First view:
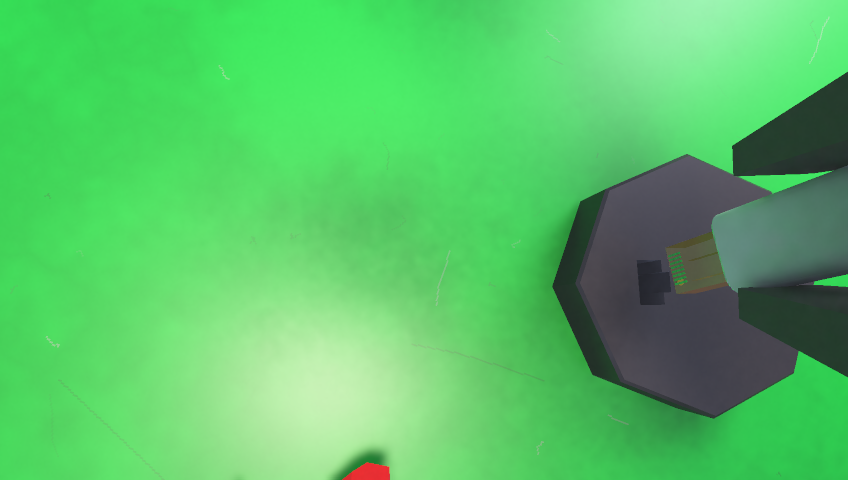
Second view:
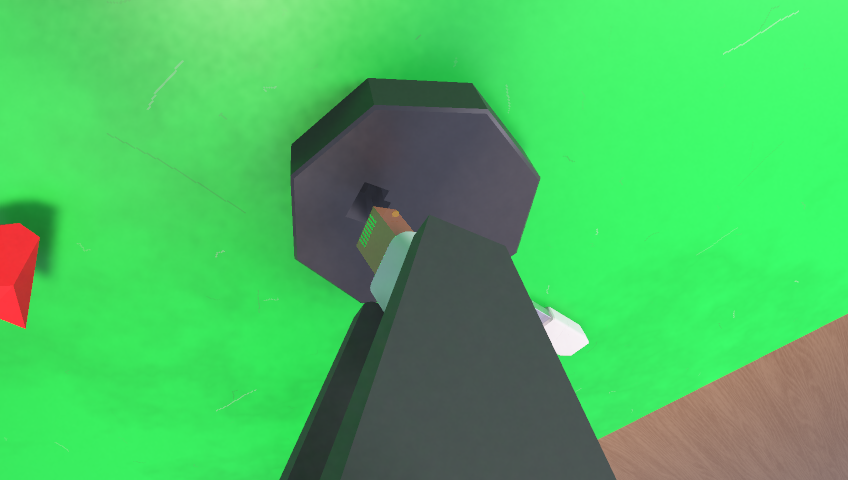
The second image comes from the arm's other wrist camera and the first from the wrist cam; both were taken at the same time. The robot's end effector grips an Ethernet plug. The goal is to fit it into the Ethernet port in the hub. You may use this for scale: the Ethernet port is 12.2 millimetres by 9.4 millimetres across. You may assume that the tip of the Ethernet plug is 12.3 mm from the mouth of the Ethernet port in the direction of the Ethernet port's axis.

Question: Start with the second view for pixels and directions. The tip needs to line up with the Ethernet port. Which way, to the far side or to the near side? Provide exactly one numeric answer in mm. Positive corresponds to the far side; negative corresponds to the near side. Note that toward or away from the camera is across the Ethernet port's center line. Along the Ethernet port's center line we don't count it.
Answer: 1.7

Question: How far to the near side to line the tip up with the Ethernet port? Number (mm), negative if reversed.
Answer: -1.7

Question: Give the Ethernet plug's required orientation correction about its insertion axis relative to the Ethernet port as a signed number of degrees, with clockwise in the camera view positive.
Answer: 2°

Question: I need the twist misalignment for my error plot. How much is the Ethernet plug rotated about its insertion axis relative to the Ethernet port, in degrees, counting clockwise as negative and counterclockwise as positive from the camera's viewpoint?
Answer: 2°

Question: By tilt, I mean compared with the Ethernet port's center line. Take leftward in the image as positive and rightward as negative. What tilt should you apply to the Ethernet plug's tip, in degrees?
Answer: -18°

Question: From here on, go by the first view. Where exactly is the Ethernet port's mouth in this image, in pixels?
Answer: [650, 282]

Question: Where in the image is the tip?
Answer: [679, 270]

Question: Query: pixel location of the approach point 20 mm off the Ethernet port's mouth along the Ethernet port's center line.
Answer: [701, 276]

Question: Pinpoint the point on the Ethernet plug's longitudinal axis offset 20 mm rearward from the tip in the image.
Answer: [757, 247]

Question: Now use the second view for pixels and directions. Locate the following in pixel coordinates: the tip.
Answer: [375, 227]

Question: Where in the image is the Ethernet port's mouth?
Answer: [367, 203]

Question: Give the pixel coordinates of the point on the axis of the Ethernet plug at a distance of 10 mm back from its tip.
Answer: [392, 250]

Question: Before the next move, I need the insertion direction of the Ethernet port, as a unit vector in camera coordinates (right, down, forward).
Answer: [-0.18, -0.64, 0.74]

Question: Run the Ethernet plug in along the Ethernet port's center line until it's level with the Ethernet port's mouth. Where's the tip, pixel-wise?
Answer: [370, 198]

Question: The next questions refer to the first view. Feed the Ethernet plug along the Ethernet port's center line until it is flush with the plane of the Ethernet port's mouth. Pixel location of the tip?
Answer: [650, 274]

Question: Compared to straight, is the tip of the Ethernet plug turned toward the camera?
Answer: Yes

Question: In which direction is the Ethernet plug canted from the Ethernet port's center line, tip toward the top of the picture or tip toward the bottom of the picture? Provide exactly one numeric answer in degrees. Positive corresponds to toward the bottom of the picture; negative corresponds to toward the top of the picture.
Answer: 8

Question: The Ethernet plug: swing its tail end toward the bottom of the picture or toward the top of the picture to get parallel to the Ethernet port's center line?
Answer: Down

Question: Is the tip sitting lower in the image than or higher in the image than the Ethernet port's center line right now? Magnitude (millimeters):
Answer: 2.0 mm higher

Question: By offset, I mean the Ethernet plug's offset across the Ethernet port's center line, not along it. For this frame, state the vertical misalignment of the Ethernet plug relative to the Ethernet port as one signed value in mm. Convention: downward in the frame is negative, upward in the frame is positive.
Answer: +2.0 mm
